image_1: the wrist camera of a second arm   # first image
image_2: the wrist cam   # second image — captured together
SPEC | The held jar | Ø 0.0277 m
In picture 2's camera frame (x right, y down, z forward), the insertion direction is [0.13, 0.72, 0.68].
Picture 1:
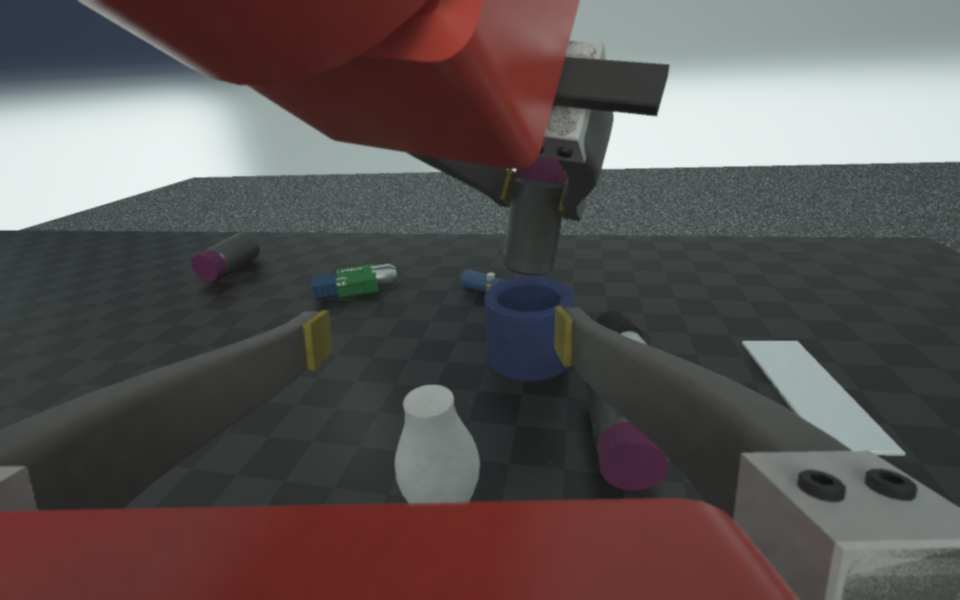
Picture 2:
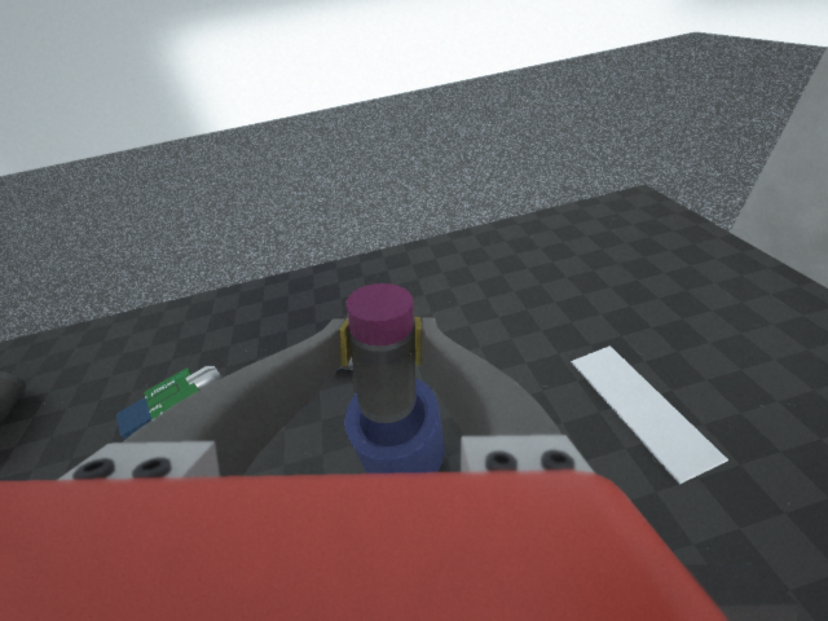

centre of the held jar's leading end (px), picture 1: (527, 268)
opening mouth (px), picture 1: (528, 295)
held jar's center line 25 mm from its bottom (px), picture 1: (534, 222)
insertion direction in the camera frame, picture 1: [0.06, 0.89, 0.45]
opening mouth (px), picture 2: (391, 412)
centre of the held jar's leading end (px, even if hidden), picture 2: (387, 402)
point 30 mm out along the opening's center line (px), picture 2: (380, 379)
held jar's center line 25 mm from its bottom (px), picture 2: (384, 365)
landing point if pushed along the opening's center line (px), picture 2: (393, 422)
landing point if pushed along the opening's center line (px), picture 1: (527, 299)
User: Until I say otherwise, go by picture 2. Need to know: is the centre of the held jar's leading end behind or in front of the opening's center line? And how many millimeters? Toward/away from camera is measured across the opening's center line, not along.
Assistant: 6 mm in front
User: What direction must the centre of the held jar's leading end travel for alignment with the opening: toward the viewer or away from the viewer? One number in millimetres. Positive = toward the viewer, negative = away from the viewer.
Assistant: -6
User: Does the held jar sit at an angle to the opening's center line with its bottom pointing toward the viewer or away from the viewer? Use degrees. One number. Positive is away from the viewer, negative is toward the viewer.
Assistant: -5
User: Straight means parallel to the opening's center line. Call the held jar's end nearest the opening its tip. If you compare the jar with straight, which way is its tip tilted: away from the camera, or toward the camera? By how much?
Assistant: Toward the camera, 5 degrees
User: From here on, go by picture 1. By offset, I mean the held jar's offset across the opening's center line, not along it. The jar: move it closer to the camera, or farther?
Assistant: Farther
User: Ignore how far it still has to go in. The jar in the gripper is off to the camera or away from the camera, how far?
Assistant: To the camera, 6 mm.
